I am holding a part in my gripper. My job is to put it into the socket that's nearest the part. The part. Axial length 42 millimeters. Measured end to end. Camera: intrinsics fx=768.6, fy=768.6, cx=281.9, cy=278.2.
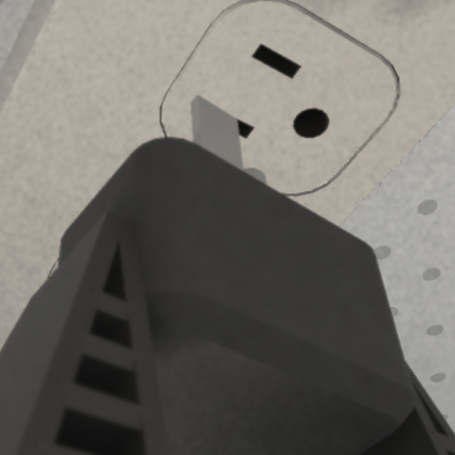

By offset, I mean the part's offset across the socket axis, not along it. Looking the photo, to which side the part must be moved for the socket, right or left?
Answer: Right
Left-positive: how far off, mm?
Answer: 10.4 mm
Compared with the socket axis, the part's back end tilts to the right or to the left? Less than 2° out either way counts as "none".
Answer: none
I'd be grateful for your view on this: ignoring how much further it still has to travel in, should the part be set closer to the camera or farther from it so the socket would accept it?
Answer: farther
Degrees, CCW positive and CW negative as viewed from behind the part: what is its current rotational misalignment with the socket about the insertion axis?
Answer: -6°
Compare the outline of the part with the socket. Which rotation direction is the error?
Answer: Clockwise
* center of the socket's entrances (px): [280, 107]
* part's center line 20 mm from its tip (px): [225, 265]
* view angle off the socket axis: 36°
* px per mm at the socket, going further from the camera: 5.4
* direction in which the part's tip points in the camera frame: [-0.12, -0.73, 0.67]
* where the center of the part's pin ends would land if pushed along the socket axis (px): [209, 92]
